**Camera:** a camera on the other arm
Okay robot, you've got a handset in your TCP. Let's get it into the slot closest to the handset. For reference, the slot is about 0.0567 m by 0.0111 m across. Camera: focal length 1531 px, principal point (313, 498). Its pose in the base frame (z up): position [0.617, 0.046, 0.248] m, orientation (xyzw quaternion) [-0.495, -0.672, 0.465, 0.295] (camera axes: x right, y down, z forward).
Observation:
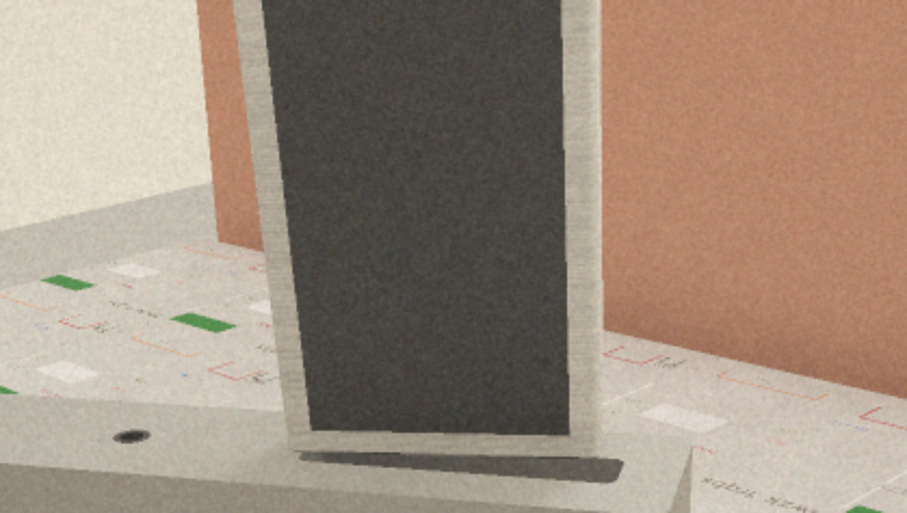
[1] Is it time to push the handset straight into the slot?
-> Not yet. Tilt the handset's tail end 6.9° farther from the camera, pivoting on its tip. Roll it 5.8° clockwise, as seen from its tail end. Move the handset 2.4 mm right and 5.3 mm closer to the camera. Then slide it straight in.

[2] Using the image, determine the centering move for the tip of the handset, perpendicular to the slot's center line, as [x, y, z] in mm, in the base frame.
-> [4.5, 3.7, 0.0]

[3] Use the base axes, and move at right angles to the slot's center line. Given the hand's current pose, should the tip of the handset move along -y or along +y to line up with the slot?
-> +y

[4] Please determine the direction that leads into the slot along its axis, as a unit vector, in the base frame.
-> [0.00, 0.00, -1.00]

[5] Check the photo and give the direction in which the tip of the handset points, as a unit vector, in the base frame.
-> [-0.12, 0.00, -0.99]
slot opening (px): (457, 460)
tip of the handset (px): (443, 444)
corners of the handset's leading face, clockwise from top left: (303, 431), (598, 437), (594, 459), (293, 452)
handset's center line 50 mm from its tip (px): (425, 173)
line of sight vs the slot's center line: 67.9°
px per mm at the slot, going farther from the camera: 2.1
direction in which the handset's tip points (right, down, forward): [0.10, 0.86, 0.50]

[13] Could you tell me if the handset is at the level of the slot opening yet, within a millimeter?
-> yes
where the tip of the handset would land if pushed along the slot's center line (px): (443, 449)
